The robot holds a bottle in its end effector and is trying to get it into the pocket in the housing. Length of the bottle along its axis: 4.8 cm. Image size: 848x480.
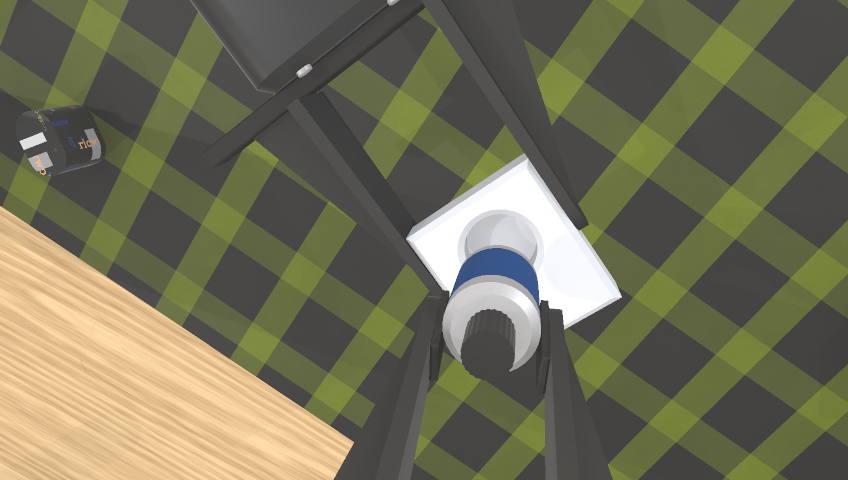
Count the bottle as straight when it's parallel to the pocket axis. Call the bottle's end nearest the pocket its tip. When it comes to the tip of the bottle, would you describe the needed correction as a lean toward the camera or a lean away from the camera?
Toward

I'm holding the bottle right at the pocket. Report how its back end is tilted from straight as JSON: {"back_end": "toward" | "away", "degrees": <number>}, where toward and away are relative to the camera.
{"back_end": "toward", "degrees": 3}
